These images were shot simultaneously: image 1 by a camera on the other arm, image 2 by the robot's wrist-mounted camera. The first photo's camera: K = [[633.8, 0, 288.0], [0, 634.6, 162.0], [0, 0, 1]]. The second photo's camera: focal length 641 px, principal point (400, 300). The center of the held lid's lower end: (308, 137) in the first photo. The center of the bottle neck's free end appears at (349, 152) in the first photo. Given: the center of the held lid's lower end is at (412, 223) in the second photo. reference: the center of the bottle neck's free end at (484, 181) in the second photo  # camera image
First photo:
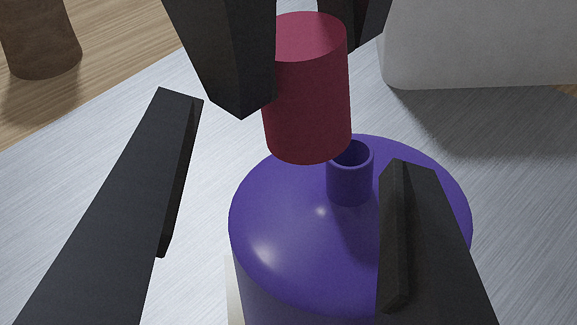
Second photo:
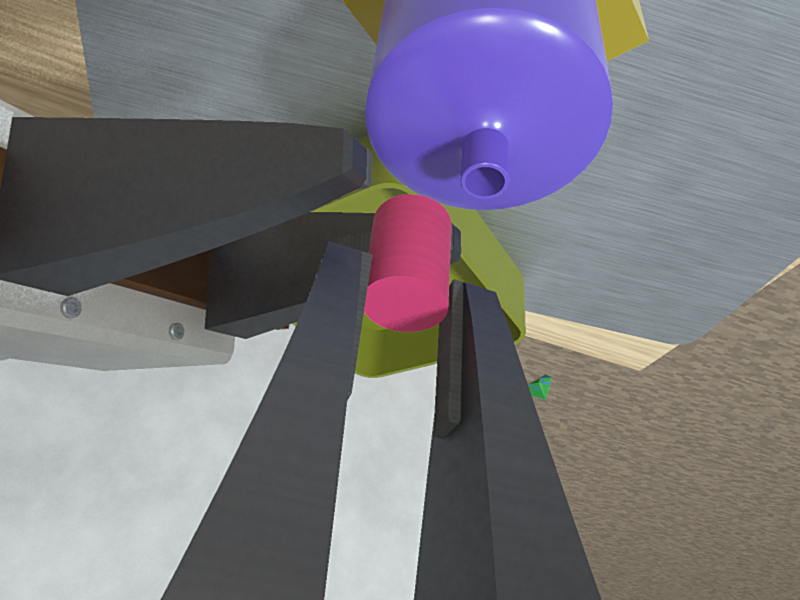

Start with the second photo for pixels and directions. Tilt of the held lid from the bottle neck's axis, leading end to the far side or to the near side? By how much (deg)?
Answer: 4° to the far side
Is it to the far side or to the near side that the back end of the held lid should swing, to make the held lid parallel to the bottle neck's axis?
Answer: Far side
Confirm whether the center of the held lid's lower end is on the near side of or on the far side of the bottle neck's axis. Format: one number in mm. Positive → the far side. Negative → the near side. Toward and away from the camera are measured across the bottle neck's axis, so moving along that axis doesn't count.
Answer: -2.4
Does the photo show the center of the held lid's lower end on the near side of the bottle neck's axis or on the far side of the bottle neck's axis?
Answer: Near side
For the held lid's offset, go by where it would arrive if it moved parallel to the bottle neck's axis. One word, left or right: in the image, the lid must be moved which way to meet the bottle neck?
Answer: right
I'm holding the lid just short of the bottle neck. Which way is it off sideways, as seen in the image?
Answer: Left.
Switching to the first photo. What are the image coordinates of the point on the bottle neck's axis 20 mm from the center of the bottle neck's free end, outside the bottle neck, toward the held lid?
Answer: (351, 81)
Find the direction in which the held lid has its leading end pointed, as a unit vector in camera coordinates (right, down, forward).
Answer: [0.11, 0.74, 0.66]
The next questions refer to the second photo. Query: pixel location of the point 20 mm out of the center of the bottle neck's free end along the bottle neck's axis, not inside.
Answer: (483, 246)
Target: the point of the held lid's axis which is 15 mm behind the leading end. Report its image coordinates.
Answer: (407, 274)
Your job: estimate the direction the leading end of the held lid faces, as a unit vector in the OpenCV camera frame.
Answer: [0.08, -0.76, 0.64]
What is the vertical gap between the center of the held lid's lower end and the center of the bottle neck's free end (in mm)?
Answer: 16.4
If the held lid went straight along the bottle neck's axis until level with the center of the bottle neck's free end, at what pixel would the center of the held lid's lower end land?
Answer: (417, 171)
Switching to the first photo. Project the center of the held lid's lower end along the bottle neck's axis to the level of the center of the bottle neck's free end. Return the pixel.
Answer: (311, 194)
